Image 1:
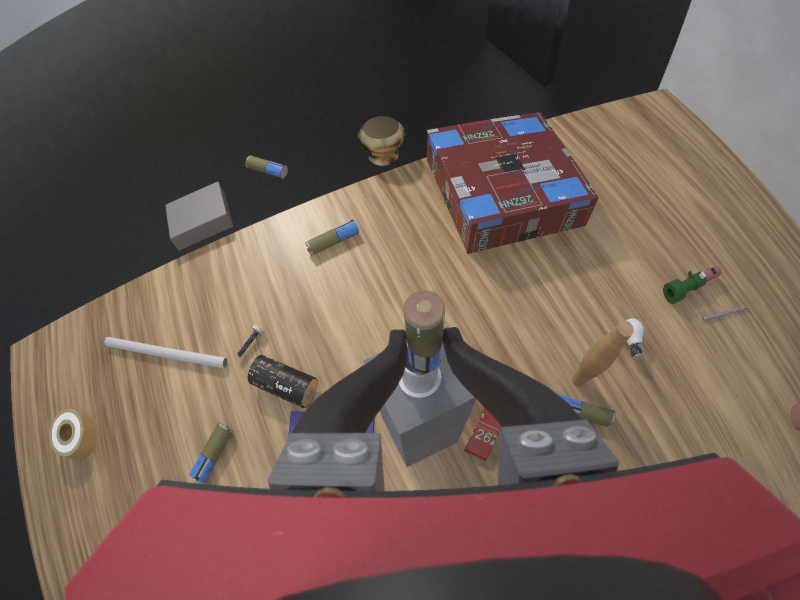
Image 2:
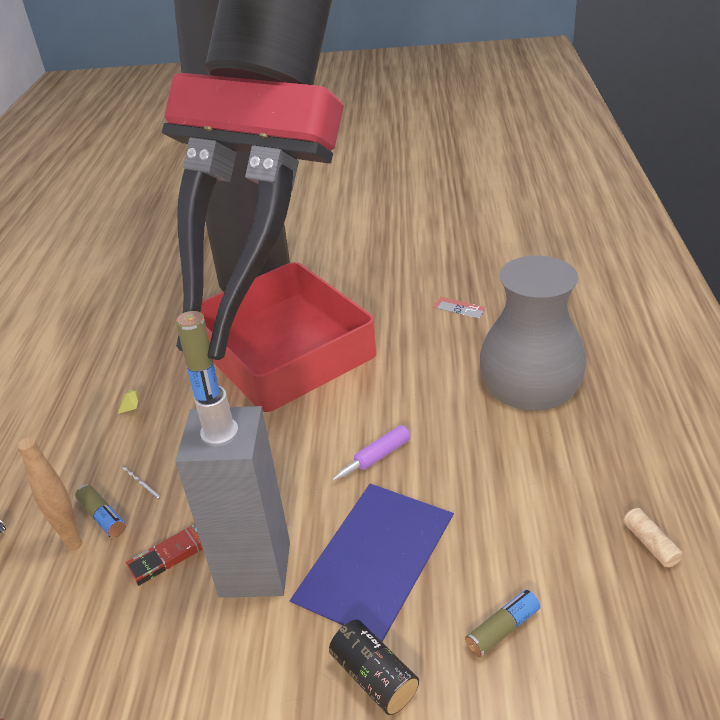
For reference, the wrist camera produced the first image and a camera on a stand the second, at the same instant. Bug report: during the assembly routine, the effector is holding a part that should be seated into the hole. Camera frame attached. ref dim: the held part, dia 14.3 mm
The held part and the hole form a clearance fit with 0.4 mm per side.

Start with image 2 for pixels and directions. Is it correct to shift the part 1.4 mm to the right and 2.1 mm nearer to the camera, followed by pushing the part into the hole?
Yes. It's already straight, so go ahead.
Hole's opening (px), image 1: (419,357)
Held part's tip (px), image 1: (425,357)
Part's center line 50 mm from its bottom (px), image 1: (424,308)
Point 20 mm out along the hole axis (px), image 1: (419,339)
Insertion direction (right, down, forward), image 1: [0.04, 0.47, 0.88]
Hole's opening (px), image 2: (209,395)
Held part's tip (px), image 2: (206,392)
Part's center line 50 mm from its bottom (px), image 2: (189,318)
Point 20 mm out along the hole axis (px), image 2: (202,367)
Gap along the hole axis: 0.6 mm
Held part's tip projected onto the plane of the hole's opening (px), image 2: (206,393)
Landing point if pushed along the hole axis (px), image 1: (425,358)
